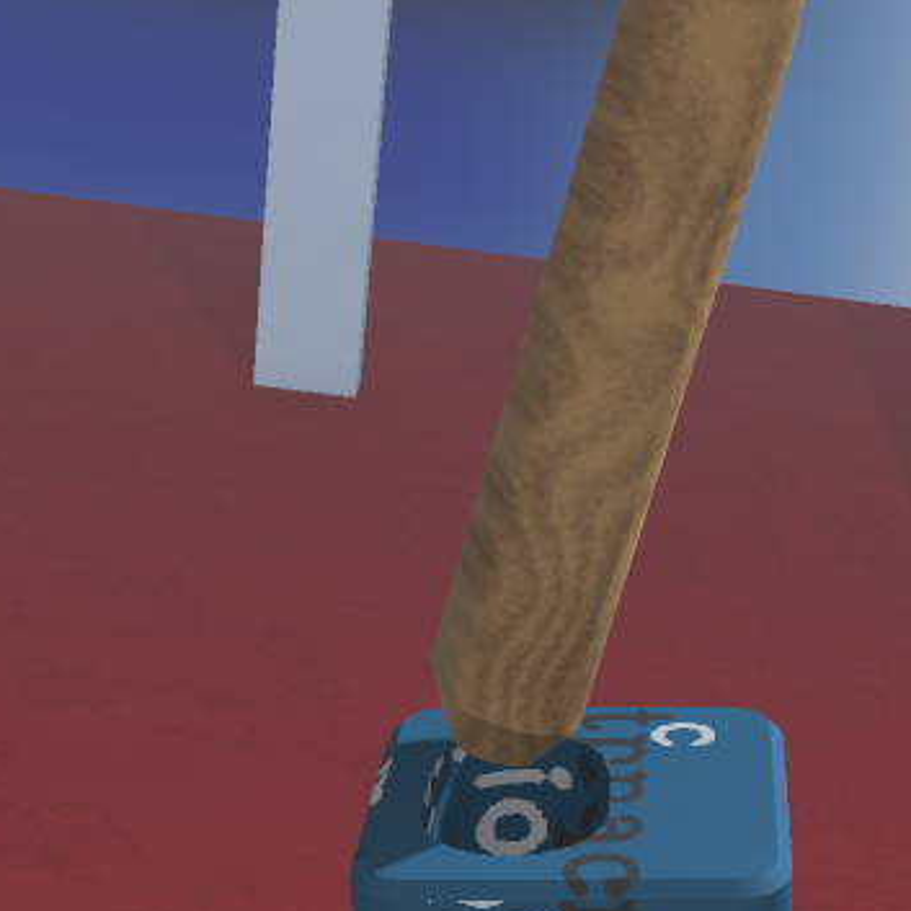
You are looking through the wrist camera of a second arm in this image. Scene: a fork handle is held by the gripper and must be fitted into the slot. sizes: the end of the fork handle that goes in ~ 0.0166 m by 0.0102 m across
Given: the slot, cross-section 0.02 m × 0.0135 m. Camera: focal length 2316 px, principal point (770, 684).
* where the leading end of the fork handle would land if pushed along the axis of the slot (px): (490, 762)
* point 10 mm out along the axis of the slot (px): (513, 667)

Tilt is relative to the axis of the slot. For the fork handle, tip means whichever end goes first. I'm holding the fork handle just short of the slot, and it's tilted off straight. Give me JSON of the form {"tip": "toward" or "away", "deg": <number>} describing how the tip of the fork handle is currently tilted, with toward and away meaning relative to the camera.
{"tip": "toward", "deg": 5}

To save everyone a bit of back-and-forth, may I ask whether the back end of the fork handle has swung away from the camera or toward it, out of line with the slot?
Away
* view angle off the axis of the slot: 64°

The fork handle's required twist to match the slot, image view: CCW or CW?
CW

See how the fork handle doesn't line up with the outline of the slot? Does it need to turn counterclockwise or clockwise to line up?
clockwise
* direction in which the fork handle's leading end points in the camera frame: [-0.31, 0.91, 0.27]
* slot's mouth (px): (518, 792)
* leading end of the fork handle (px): (489, 738)
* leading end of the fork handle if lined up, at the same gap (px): (517, 767)
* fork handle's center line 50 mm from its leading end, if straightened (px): (460, 57)

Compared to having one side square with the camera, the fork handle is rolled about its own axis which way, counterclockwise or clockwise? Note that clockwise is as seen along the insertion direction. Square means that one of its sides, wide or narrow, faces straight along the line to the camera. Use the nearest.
counterclockwise

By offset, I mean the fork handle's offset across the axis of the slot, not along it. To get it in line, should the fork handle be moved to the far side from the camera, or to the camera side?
To the camera side, 5.2 mm.

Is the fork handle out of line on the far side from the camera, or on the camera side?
On the far side from the camera, 5.2 mm.
